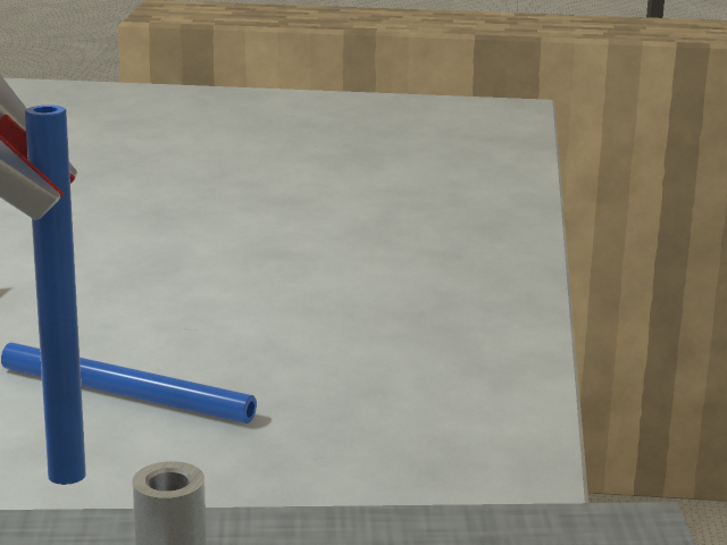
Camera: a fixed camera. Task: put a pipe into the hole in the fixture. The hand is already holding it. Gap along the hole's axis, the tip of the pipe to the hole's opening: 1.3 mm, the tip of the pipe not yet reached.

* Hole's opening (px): (168, 479)
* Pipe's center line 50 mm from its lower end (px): (59, 348)
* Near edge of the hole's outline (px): (169, 489)
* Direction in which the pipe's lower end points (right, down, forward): [-0.02, 0.94, 0.35]
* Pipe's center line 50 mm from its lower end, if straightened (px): (58, 350)
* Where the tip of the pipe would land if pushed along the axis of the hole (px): (67, 478)
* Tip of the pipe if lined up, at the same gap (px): (168, 476)

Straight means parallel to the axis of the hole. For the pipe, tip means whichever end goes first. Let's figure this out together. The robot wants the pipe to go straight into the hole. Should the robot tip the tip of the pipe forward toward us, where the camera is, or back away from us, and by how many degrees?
Back away from us, 2 degrees.

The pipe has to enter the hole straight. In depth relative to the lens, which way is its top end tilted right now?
Away from the lens

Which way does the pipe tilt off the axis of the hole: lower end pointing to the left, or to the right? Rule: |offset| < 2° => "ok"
ok

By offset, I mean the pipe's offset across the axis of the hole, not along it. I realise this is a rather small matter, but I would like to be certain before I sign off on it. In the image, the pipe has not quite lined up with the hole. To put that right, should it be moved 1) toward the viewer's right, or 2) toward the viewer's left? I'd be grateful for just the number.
1

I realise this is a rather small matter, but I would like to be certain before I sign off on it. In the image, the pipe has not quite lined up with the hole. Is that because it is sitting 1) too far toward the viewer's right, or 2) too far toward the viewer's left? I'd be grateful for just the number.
2
